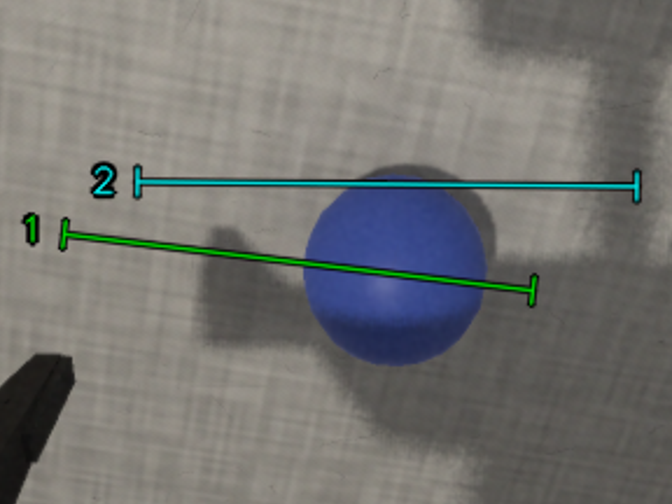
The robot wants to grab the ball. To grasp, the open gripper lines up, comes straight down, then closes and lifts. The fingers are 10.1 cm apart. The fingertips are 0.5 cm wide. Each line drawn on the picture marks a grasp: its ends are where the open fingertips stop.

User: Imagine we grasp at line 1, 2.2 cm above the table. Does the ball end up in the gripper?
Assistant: Yes
